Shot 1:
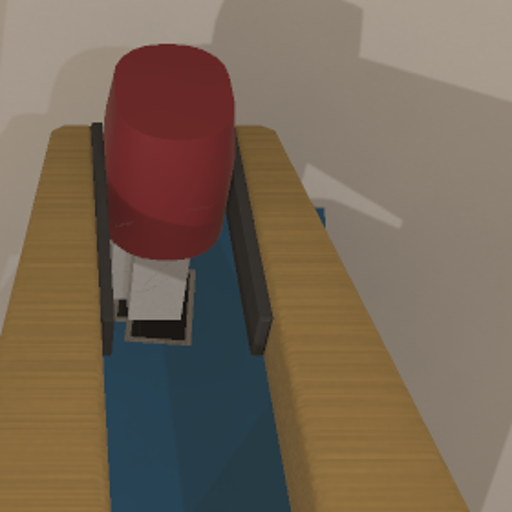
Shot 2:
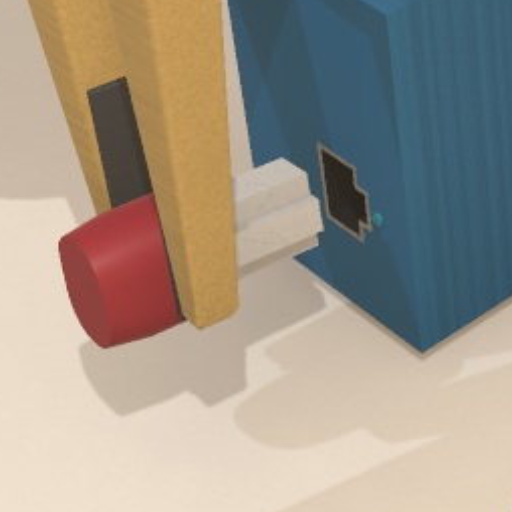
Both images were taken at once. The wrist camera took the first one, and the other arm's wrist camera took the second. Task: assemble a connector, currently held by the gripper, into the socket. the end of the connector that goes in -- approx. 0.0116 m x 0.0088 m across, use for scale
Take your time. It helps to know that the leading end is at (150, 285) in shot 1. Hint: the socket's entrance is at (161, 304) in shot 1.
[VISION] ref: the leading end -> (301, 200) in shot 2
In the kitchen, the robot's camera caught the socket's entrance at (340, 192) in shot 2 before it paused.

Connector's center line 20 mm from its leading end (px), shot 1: (163, 178)
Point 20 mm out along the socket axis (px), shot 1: (159, 197)
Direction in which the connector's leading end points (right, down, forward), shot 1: [0.00, 0.72, 0.70]
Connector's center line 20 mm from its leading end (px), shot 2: (175, 254)
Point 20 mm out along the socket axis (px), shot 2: (227, 257)
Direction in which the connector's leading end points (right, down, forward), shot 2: [0.79, -0.33, 0.52]
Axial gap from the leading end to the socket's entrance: 7.4 mm
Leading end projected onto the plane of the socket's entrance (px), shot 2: (342, 177)
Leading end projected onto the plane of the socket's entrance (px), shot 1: (151, 322)
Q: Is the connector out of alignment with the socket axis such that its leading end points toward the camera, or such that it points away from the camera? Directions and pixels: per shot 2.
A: Toward
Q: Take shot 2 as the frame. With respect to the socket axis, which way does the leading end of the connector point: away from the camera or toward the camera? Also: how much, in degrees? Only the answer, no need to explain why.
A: 2 deg toward
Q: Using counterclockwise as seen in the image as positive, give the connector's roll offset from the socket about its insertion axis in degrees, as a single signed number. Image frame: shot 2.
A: 9
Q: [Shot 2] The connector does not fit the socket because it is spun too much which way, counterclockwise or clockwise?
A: counterclockwise
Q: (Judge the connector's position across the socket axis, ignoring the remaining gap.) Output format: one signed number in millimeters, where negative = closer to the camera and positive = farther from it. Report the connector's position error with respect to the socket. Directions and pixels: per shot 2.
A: -3.0
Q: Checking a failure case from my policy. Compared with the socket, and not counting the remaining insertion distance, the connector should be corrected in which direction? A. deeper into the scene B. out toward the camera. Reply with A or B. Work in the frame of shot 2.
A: A
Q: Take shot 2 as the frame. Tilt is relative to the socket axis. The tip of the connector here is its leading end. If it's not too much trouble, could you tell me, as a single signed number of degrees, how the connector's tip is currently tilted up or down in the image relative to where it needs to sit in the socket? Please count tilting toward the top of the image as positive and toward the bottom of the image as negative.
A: -6°
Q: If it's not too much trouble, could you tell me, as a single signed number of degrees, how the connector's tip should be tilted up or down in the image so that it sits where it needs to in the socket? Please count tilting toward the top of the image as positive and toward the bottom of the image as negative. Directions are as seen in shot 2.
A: +6°
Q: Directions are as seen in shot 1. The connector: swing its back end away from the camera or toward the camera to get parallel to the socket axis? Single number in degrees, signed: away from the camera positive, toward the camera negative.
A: 4
